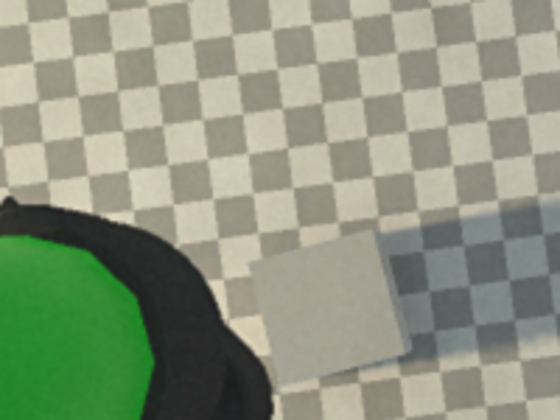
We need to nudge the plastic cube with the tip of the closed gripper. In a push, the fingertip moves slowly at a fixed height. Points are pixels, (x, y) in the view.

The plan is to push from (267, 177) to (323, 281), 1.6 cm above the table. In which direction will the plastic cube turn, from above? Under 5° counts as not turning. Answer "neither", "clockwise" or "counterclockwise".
neither
